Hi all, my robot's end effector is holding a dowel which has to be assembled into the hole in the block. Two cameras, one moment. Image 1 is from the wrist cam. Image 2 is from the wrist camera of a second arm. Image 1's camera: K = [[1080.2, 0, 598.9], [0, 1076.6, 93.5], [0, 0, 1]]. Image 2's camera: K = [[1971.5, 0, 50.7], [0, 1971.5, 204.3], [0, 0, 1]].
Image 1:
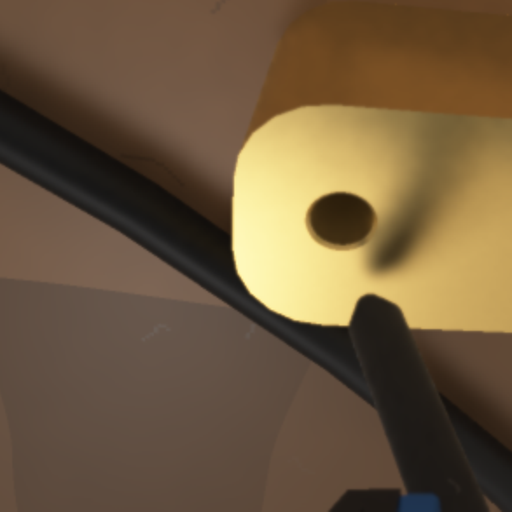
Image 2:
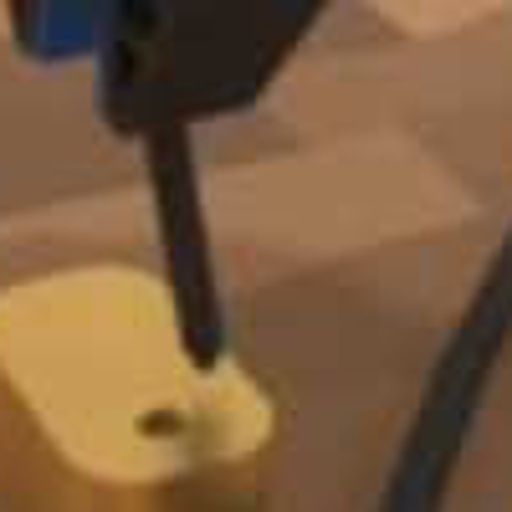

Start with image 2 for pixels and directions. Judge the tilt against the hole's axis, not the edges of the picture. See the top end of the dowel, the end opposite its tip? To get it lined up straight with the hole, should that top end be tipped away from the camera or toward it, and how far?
Toward the camera, 15 degrees.
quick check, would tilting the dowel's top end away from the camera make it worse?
yes
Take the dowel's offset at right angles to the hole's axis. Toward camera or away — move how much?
4.9 mm toward the camera.
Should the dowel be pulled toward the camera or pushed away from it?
pulled
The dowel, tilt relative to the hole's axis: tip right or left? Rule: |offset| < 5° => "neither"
right
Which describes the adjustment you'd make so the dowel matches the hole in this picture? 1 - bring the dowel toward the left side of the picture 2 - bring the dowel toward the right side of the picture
1
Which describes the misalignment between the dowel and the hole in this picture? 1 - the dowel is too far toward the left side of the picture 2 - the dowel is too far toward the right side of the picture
2
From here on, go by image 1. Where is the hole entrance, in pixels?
(341, 221)
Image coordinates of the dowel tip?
(368, 303)
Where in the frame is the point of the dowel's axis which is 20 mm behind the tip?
(439, 482)
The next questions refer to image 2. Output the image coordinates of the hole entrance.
(161, 420)
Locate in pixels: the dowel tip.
(207, 369)
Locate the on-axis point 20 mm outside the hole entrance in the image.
(155, 238)
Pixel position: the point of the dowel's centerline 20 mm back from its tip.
(172, 170)
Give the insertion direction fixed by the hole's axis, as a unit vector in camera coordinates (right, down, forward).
[0.05, 0.87, 0.49]
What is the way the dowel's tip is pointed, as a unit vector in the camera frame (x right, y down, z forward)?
[0.18, 0.95, 0.23]
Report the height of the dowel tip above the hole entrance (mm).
2.5 mm
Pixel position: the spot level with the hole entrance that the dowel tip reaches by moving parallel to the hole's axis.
(207, 390)
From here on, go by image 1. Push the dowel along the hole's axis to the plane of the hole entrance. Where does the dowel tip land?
(370, 285)
